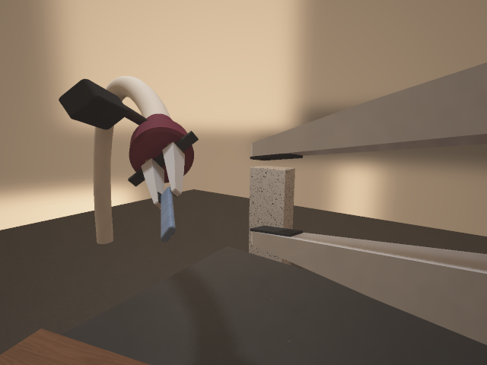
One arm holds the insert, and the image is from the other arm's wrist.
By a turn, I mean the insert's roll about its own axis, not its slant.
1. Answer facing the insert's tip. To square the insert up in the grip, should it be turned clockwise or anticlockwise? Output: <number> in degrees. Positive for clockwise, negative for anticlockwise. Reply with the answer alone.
16
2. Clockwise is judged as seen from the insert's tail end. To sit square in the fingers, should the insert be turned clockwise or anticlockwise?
anticlockwise
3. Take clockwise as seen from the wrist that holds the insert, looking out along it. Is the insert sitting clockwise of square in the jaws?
yes
